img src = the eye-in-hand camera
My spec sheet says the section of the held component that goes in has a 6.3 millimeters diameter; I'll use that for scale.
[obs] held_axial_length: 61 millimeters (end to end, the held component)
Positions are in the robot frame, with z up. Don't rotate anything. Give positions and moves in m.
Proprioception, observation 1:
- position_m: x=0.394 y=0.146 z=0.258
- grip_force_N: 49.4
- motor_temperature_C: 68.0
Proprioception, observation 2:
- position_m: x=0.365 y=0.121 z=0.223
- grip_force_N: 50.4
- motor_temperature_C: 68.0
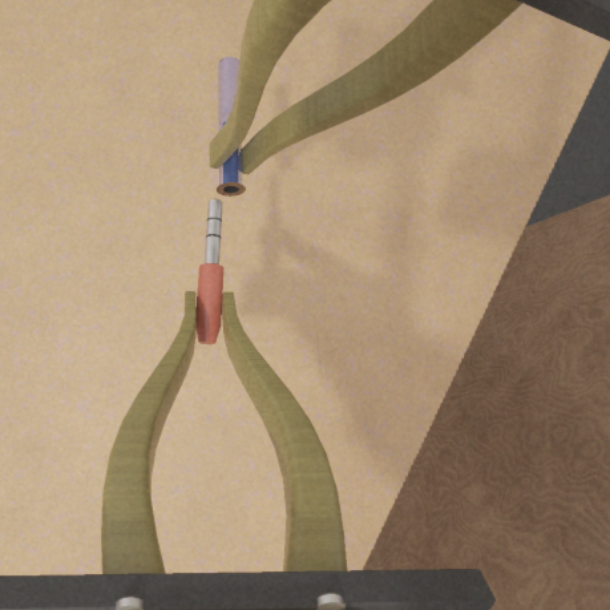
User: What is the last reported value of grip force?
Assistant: 50.4 N

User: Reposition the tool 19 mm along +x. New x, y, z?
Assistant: x=0.384 y=0.121 z=0.223

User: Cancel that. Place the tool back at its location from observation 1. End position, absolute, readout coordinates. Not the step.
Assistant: x=0.394 y=0.146 z=0.258
